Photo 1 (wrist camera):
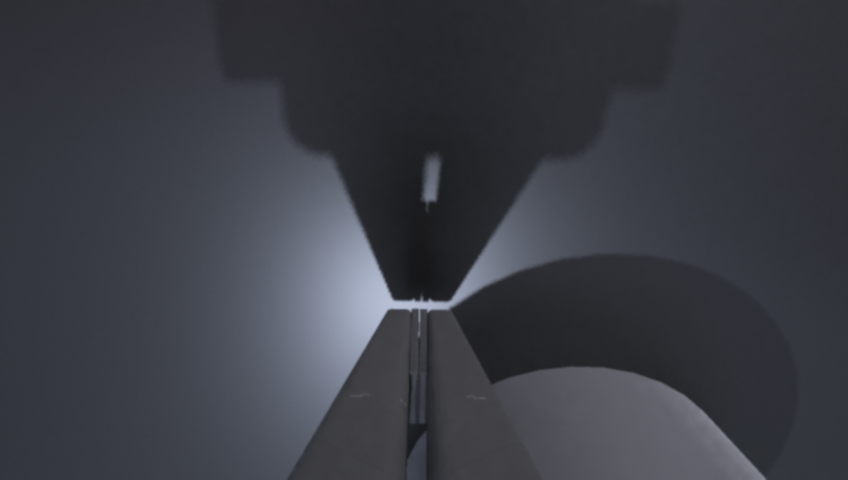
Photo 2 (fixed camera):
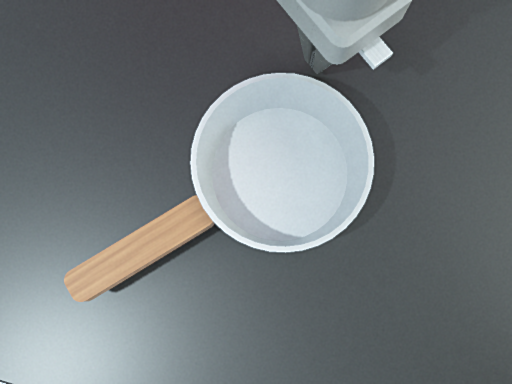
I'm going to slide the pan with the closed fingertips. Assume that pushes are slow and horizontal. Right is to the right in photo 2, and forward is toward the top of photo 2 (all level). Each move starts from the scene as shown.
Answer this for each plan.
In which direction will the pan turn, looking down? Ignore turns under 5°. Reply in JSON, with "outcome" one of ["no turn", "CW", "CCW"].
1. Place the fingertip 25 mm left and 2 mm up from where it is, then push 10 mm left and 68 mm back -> {"outcome": "no turn"}
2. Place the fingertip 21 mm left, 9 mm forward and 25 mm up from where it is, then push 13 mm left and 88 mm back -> {"outcome": "no turn"}
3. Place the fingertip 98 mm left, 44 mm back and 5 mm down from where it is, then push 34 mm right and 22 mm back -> {"outcome": "no turn"}
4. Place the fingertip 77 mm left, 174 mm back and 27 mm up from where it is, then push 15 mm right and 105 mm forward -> {"outcome": "CW"}
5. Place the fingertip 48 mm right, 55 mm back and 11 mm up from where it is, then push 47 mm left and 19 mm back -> {"outcome": "no turn"}
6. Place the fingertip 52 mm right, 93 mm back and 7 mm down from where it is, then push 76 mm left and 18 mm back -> {"outcome": "CW"}
